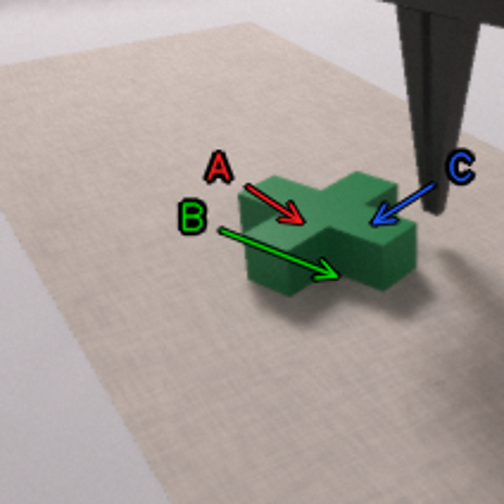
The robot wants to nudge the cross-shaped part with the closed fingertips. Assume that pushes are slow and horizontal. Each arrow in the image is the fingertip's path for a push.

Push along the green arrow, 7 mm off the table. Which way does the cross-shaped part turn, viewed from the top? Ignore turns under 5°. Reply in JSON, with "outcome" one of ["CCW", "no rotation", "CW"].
{"outcome": "CCW"}
